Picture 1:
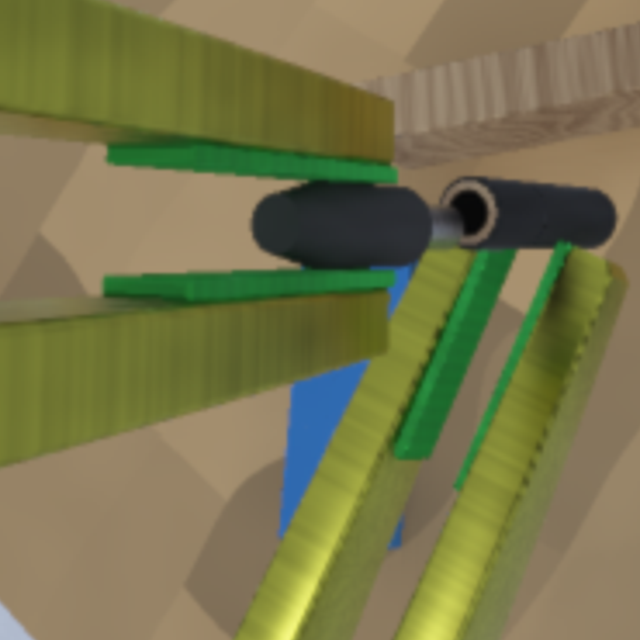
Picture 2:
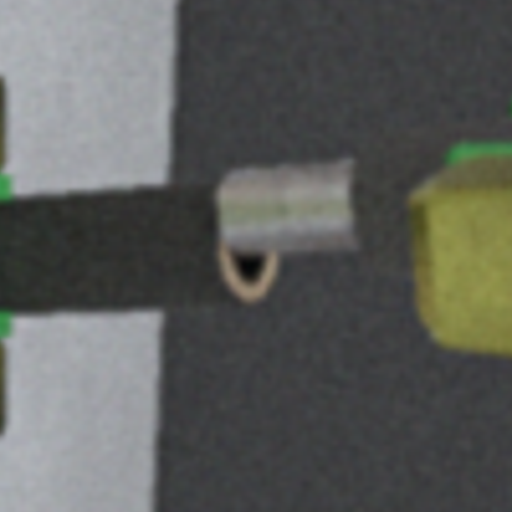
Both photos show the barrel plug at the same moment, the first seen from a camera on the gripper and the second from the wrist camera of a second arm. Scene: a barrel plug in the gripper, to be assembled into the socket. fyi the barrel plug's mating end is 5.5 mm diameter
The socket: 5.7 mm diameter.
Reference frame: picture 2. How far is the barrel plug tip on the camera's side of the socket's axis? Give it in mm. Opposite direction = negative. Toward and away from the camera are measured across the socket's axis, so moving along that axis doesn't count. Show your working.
Picture 2: tip at (229, 213), socket at (248, 243)
Picture 1: tip at (447, 228), socket at (468, 212)
Let g be the gap along the axis, d the offset away from picture 2's camera, and s the offset downward in picture 2
s ≈ -2.0 mm
In picture 2 it looks -1.2 mm out along the axis: 0.87 g + 0.49 d = -1.2
In picture 1 it looks 1.9 mm across the axis (down is positive): -0.96 d + 0.28 s = 1.9
Solving: g = 0.1 mm, d = -2.6 mm
Answer: 2.6

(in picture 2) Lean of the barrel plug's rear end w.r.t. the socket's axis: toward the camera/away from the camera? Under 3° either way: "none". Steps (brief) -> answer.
Tip at (229, 213)
10 mm back along its center line: (366, 204)
If it were straight, that would be at (366, 204)
The difference has a component of 0.0 px toward the camera
At about 6.89 px/mm, that's 0.0 / 6.89 = 0.0 mm
Its rear end leans asin(0.0 / 10) = 0° that way
Answer: none

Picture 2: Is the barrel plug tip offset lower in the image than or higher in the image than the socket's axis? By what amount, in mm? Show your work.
Tip at (229, 213), socket at (248, 243)
Gap along the axis ≈ 0.2 mm
Pushed straight in, it lands at (227, 213)
Its miss has a component of 30.8 px up in the image
Scale that way ≈ 15.04 px/mm
Offset = 30.8 / 15.04 = 2.0 mm
Answer: 2.0 mm higher
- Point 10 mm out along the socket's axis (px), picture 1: (424, 210)
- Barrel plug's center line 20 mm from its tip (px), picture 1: (351, 225)
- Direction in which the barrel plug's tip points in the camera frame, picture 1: [0.46, 0.03, 0.89]
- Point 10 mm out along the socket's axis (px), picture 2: (384, 235)
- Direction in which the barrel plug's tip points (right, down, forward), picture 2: [-0.84, 0.05, 0.53]
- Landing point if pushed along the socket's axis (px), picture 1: (447, 228)

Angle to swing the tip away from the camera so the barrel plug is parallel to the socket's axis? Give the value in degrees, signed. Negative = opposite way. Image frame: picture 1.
0
